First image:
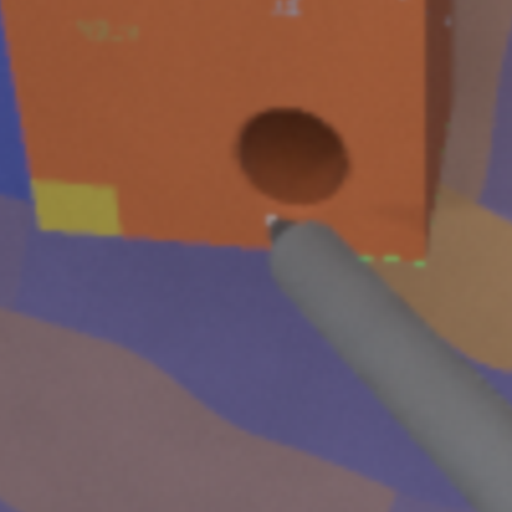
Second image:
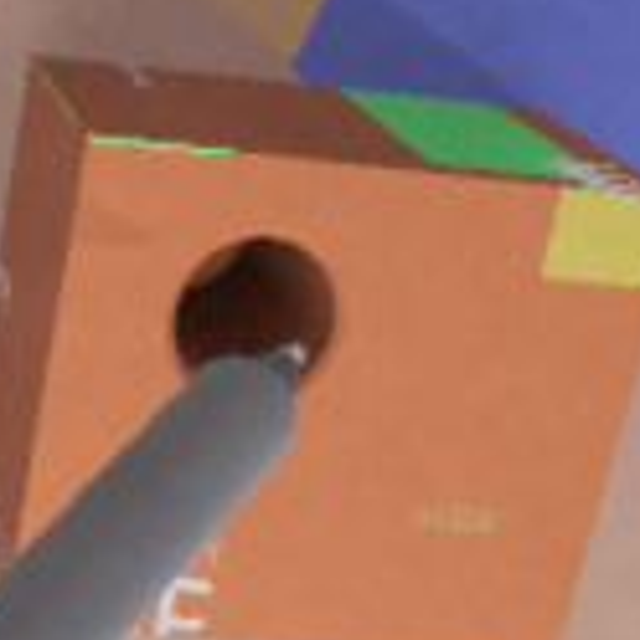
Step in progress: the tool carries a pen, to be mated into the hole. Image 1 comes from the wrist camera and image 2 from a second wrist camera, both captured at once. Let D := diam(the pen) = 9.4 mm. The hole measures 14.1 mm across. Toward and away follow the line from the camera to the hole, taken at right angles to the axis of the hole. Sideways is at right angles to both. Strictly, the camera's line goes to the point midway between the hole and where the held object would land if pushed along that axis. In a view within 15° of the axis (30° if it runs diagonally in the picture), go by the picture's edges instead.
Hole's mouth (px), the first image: [291, 161]
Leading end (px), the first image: [270, 219]
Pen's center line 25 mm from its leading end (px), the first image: [341, 295]
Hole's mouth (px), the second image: [256, 320]
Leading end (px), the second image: [296, 351]
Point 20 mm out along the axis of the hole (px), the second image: [304, 383]
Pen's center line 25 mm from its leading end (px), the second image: [187, 470]
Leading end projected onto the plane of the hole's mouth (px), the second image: [266, 312]
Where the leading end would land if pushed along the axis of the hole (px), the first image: [286, 166]

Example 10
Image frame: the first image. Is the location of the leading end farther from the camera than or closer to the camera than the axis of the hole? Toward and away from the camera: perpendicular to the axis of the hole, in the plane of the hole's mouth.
Farther

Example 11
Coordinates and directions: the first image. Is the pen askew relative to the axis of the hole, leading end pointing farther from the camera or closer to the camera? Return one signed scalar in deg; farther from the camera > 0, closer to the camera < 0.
20

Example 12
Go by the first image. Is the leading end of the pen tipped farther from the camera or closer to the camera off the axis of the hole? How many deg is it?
20° farther

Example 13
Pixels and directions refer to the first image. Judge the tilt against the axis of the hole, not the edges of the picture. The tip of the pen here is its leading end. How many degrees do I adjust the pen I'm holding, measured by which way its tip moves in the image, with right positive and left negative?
23°

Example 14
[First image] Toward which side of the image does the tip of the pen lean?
Left

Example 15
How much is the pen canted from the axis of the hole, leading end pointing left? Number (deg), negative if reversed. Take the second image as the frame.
-29
